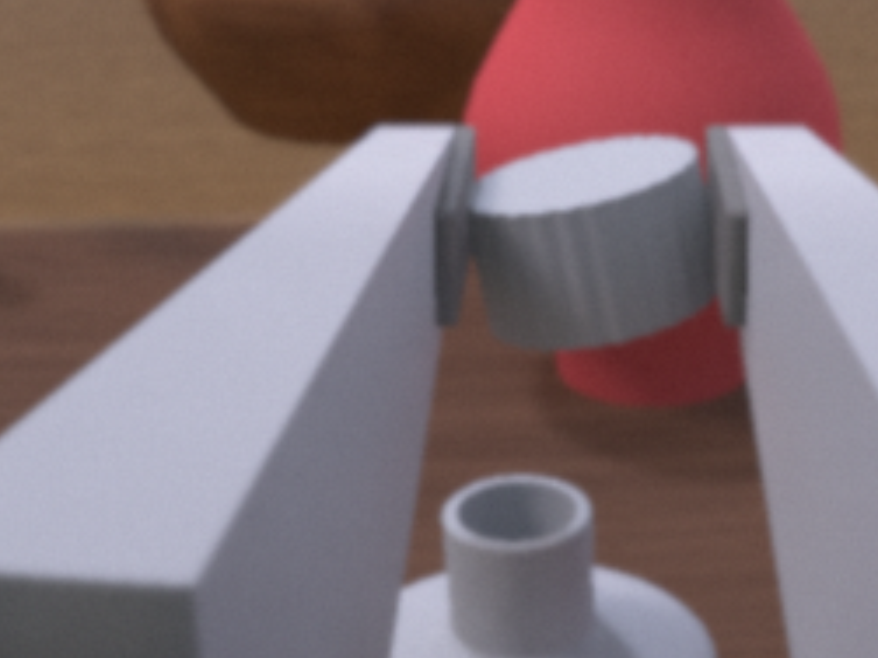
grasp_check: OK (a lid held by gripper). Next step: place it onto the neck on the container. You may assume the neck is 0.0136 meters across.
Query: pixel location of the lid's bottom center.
[606, 304]
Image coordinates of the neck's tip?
[517, 510]
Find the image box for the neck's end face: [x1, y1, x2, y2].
[442, 475, 591, 548]
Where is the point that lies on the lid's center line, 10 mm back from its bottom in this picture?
[582, 194]
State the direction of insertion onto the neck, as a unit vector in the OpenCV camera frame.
[0.02, 0.98, 0.20]
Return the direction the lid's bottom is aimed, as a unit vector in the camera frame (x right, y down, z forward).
[0.20, 0.97, 0.10]
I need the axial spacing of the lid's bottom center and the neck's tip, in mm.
22 mm
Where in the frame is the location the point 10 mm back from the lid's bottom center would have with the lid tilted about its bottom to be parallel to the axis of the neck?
[604, 195]
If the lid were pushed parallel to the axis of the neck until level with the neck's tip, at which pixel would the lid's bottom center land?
[611, 523]
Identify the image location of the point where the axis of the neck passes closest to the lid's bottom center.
[507, 294]
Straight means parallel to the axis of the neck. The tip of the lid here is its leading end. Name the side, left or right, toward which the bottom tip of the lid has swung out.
right
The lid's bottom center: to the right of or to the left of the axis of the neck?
right
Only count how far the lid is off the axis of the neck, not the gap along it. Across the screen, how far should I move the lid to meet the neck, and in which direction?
9 mm to the left
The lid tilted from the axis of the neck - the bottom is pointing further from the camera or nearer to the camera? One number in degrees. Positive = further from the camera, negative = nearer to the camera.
-5
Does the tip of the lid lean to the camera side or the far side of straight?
It leans to the camera side, by 5°.
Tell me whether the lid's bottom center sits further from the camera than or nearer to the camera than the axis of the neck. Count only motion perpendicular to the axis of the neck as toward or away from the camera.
nearer
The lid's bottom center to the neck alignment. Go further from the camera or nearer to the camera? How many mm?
further, 3 mm
